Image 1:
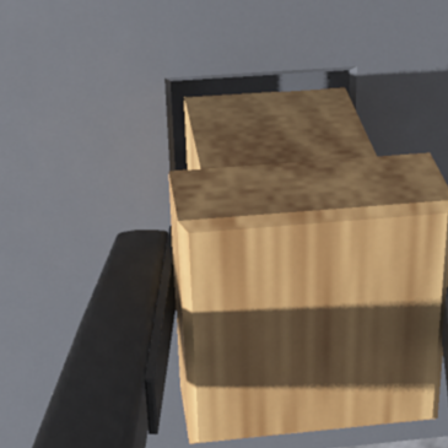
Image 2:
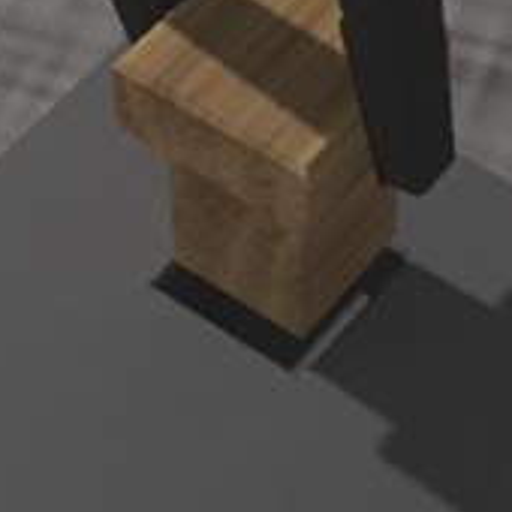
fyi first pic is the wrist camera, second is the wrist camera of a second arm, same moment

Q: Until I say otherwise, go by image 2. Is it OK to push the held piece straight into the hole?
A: Yes. It's lined up and straight, so slide it straight in.
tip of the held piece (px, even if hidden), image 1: (264, 161)
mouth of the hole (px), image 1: (262, 159)
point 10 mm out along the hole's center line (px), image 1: (273, 193)
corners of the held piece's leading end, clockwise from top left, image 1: (193, 101), (334, 92), (331, 216), (198, 226)
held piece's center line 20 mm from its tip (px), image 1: (287, 233)
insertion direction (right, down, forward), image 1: [-0.18, -0.56, 0.81]
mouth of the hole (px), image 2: (281, 269)
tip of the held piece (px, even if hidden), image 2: (285, 252)
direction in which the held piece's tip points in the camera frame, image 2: [0.01, 0.72, 0.69]
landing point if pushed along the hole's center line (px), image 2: (285, 264)
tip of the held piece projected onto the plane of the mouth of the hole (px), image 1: (262, 152)
